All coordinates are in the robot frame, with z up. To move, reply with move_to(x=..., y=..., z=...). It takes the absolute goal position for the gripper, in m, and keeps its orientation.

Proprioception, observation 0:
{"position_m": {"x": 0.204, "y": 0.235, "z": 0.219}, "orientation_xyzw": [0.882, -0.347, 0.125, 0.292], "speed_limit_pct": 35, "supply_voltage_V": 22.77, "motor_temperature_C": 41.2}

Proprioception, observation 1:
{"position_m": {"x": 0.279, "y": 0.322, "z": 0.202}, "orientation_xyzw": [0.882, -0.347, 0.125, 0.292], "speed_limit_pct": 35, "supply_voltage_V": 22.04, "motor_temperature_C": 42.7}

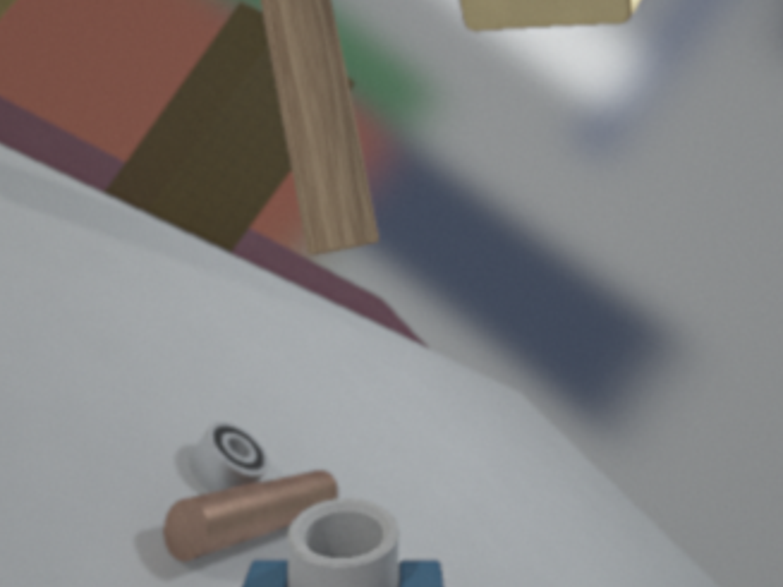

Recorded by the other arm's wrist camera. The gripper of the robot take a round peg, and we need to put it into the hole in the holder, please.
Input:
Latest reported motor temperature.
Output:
42.7 C
